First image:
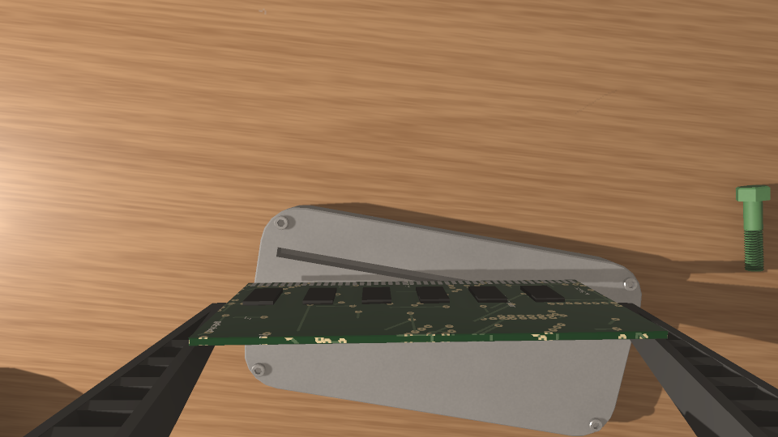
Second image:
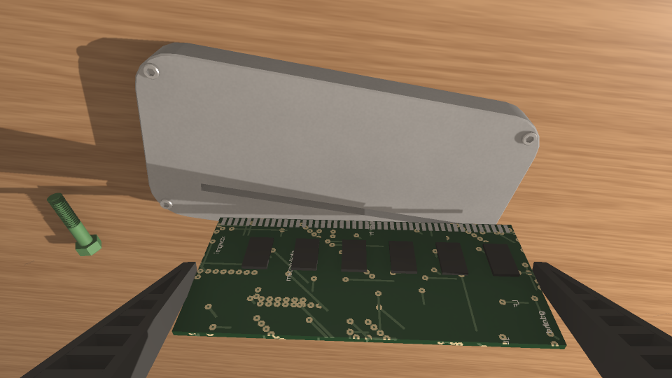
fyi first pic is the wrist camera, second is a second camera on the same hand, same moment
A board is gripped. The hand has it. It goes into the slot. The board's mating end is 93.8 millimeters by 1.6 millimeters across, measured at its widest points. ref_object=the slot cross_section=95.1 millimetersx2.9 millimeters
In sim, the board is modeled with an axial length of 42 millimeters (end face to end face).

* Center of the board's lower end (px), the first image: (414, 283)
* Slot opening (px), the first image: (433, 279)
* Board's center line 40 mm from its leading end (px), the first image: (432, 334)
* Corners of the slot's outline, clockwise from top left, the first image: (281, 247), (583, 300), (581, 309), (280, 257)
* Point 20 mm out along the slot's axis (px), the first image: (442, 297)
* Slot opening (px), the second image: (344, 208)
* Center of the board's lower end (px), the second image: (363, 222)
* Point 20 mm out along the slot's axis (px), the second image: (344, 252)
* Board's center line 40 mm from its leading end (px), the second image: (365, 332)
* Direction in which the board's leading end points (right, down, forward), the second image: [0.04, -0.61, 0.79]
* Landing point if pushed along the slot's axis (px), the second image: (363, 209)
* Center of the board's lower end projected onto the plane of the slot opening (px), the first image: (412, 278)
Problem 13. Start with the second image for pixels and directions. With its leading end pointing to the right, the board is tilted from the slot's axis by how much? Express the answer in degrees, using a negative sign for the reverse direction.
1
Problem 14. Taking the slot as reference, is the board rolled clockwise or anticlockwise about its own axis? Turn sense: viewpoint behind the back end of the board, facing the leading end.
Anticlockwise
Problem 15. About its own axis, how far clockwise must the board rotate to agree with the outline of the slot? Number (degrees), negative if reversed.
10
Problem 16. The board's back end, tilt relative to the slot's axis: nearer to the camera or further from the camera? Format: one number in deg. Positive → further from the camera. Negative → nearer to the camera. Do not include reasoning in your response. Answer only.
0
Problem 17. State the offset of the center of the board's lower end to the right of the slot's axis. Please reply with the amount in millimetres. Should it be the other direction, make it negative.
6.3
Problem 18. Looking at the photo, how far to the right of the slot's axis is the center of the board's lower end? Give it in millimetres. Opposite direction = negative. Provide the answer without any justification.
6.3
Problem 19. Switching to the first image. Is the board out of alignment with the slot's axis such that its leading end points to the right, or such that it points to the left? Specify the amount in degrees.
Left, 1 deg
